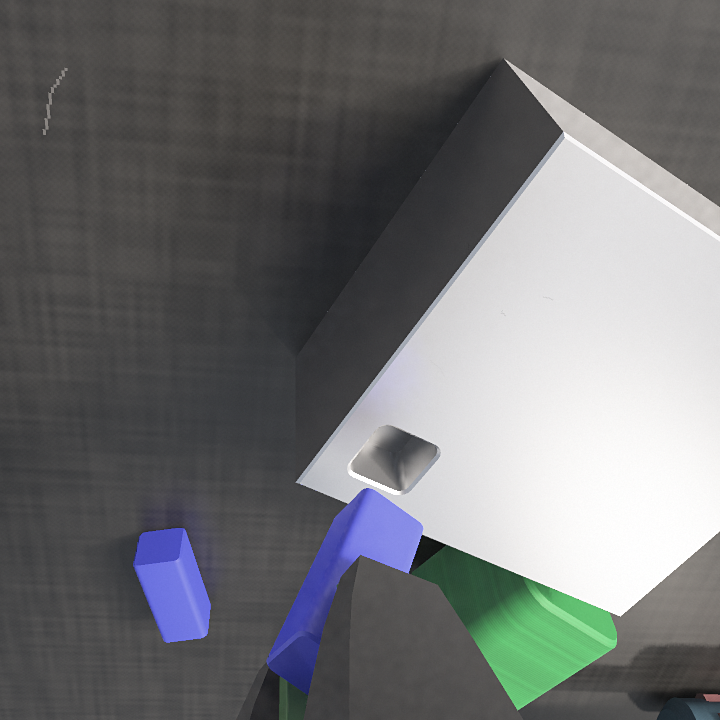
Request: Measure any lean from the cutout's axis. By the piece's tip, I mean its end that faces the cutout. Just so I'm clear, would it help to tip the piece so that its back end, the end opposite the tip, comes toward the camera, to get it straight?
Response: No

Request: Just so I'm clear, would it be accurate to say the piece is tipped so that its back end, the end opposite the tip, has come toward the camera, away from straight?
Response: Yes

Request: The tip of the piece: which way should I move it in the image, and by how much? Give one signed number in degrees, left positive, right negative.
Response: 21.1°

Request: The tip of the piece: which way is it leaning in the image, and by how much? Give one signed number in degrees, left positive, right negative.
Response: -21.1°

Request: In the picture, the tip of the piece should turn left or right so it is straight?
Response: left

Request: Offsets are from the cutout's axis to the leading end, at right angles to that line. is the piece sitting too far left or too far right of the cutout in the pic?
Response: too far left
